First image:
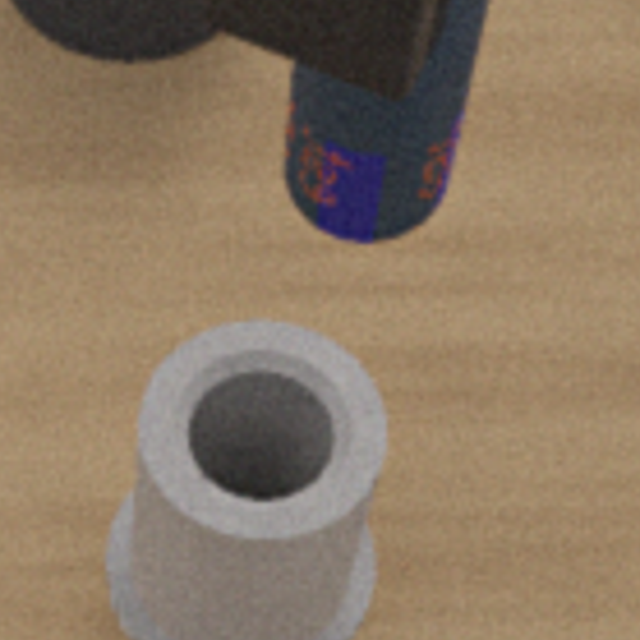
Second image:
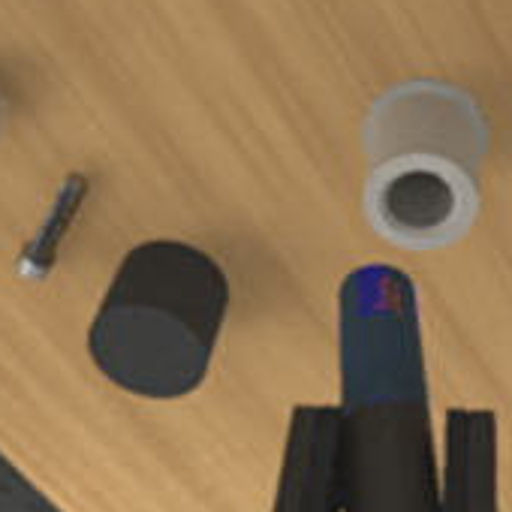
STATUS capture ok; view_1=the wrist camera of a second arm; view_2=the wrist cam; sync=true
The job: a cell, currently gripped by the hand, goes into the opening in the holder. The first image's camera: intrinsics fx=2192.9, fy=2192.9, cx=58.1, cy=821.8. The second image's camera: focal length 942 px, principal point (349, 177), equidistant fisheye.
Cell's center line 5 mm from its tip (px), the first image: (372, 128)
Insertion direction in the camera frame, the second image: [0.10, -0.52, 0.85]
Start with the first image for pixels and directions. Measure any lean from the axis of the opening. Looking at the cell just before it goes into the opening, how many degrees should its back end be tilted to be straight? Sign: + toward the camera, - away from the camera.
-7°
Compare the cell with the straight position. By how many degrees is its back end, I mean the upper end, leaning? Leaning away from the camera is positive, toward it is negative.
-7°
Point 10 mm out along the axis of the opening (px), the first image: (274, 355)
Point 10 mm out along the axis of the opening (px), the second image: (417, 239)
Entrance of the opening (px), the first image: (262, 427)
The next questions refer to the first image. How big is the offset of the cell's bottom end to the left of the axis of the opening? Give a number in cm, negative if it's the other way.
-0.37
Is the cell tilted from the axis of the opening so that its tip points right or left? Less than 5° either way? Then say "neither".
neither
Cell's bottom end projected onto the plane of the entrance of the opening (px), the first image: (320, 389)
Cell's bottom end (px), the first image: (366, 171)
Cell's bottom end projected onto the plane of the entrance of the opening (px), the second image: (389, 190)
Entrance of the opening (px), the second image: (420, 203)
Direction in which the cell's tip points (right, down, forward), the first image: [0.06, 0.23, 0.97]
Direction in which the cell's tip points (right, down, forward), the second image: [-0.02, -0.51, 0.86]
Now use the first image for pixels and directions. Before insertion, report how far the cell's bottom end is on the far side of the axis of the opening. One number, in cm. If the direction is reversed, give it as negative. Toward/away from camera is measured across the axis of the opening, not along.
+0.40
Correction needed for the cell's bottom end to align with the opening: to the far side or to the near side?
Near side
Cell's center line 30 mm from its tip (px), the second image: (388, 456)
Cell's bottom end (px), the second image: (376, 293)
